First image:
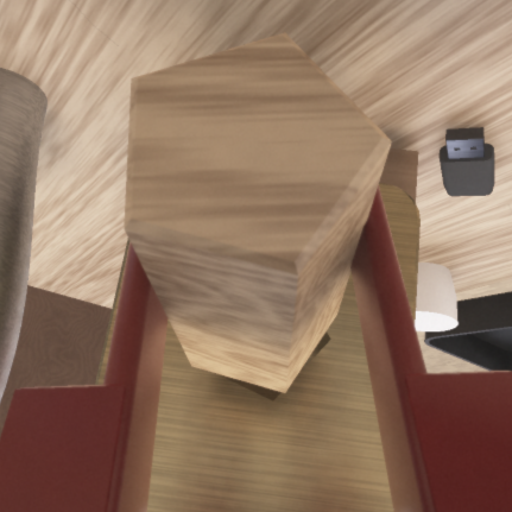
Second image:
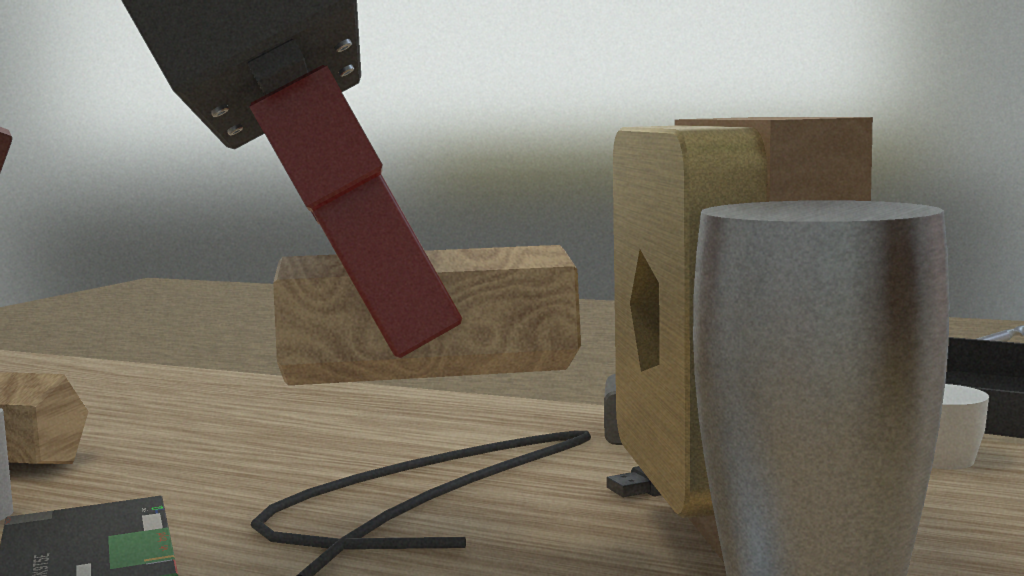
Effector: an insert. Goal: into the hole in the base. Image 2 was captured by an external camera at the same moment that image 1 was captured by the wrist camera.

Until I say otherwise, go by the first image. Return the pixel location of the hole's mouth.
[259, 330]
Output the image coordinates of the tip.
[257, 318]
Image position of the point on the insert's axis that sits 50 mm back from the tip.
[252, 243]
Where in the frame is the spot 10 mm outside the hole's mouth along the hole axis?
[259, 320]
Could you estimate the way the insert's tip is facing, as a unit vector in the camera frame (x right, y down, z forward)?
[0.01, 0.38, 0.93]
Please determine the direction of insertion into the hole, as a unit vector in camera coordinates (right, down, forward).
[0.01, 0.38, 0.93]
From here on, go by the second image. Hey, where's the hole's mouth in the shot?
[645, 314]
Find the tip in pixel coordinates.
[570, 307]
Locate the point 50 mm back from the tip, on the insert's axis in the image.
[404, 315]
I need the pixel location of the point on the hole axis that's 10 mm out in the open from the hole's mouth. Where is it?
[613, 315]
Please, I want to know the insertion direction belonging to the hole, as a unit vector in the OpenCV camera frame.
[0.99, -0.05, 0.12]
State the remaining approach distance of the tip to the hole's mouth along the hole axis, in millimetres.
23.2 mm
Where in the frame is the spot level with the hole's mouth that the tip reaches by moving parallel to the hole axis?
[645, 303]
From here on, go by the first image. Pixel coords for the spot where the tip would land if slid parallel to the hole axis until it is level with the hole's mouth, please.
[258, 341]
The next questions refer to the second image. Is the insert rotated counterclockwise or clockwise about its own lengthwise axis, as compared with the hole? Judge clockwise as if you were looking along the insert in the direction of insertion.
counterclockwise
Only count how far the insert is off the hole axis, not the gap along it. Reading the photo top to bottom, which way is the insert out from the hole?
Toward the top
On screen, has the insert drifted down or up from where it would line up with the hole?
Up
